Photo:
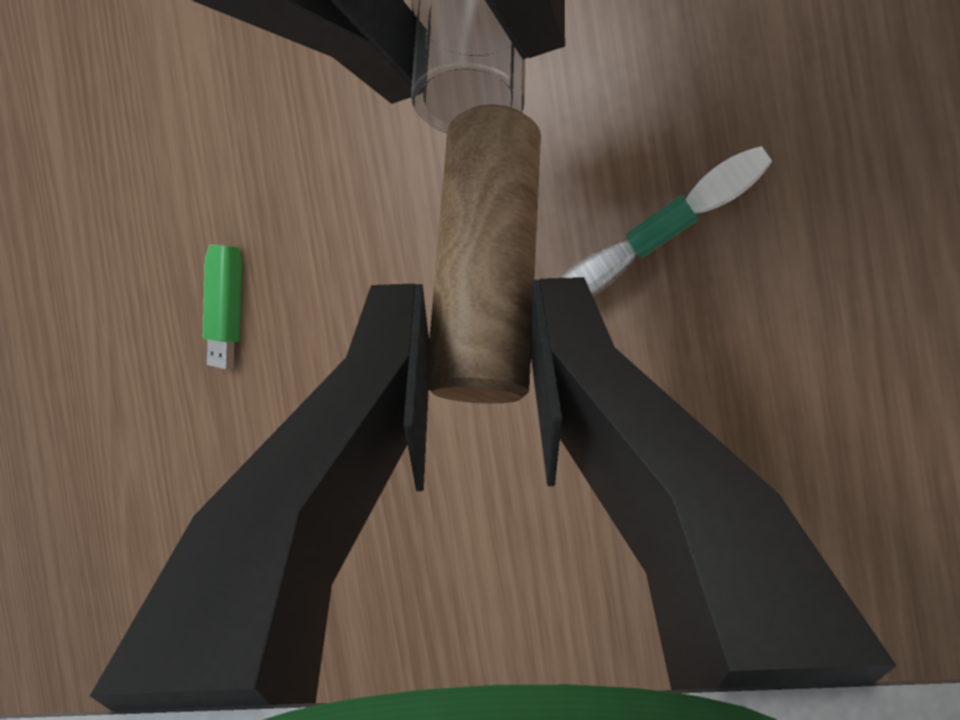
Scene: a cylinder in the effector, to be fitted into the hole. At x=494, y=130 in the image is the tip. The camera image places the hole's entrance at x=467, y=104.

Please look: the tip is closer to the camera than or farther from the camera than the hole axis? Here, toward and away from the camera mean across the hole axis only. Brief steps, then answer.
Tip at x=494, y=130, hole at x=467, y=104
Gap along the axis ≈ 9.0 mm
Pushed straight in, it lands at x=495, y=92
Its miss has a component of 13.7 px closer to the camera
Scale that way ≈ 3.11 px/mm
Offset = 13.7 / 3.11 = 4.4 mm
So: closer

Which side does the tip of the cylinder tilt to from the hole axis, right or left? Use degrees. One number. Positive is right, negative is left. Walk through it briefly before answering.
Tip at x=494, y=130
50 mm back along its center line: x=478, y=367
If it were straight, that would be at x=485, y=368
The difference has a component of 6.7 px left
At about 5.39 px/mm, that's 6.7 / 5.39 = 1.2 mm
Its rear end leans asin(1.2 / 50) = 1° that way, so its tip points right
So: 1

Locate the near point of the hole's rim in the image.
x=468, y=73

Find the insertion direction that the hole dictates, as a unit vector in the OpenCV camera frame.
[0.04, -0.97, 0.23]

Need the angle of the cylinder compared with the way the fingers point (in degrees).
33°

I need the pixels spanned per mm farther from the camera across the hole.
3.0

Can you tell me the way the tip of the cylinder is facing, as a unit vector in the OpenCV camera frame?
[0.06, -0.97, 0.23]

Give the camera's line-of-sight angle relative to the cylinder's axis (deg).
56°

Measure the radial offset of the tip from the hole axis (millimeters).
7.3 mm
